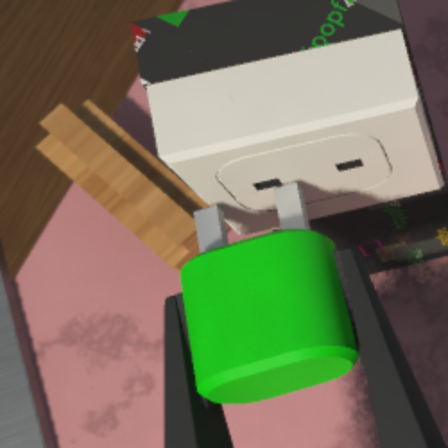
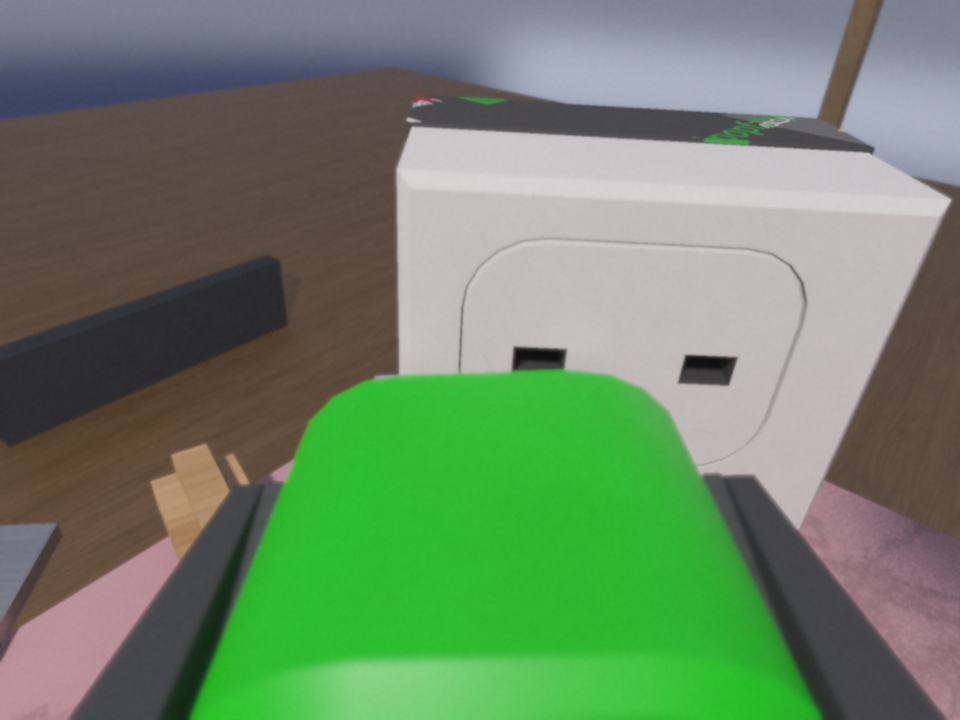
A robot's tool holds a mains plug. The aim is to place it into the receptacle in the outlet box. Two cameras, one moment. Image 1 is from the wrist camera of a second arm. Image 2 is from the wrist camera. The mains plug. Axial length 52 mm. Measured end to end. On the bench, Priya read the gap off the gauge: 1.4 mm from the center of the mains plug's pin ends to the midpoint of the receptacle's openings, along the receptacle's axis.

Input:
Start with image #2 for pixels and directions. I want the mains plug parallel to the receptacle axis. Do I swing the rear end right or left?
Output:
Left

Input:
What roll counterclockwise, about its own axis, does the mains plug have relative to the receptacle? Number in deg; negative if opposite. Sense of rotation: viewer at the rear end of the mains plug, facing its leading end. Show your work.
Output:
Across its leading end, its midline runs from (377, 387) to (596, 381)
Matched to the receptacle, that would run from (377, 379) to (595, 388)
So it's rolled about 5° counterclockwise
Answer: 5

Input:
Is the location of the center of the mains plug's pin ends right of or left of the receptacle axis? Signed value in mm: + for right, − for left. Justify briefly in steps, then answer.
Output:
Leading end at (487, 384), receptacle at (623, 366)
Gap along the axis ≈ 1.4 mm
Pushed straight in, it lands at (486, 378)
Its miss has a component of 136.5 px left
Scale that way ≈ 7.73 px/mm
Offset = 136.5 / 7.73 = 17.7 mm
Answer: -17.7

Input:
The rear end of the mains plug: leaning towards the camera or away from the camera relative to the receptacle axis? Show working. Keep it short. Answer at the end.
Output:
If it were straight, the mains plug would be seen about 35° from end-on
It's seen about 30° from end-on
Its rear end leans 35 - 30 = 5° towards the camera, so its leading end points away from the camera
Answer: Towards
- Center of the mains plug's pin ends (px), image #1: (247, 199)
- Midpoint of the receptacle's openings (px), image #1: (308, 174)
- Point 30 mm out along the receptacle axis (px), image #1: (331, 279)
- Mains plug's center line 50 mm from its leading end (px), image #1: (279, 372)
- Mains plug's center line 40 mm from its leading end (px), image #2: (497, 649)
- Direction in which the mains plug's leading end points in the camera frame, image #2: [-0.01, -0.47, 0.88]
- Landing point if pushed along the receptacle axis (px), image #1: (247, 194)
